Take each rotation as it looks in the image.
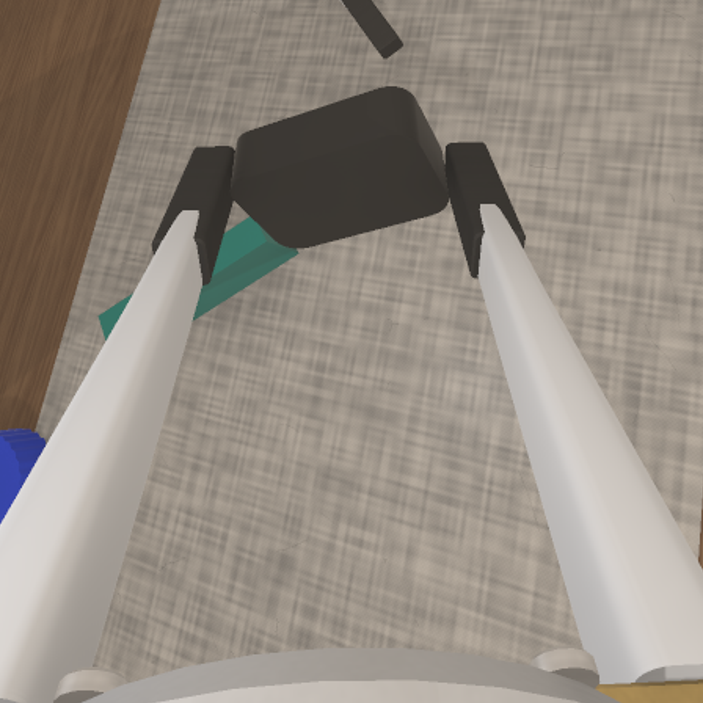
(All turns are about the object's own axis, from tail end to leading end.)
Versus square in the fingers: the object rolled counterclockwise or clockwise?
counterclockwise

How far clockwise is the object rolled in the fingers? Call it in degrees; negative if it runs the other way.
-24
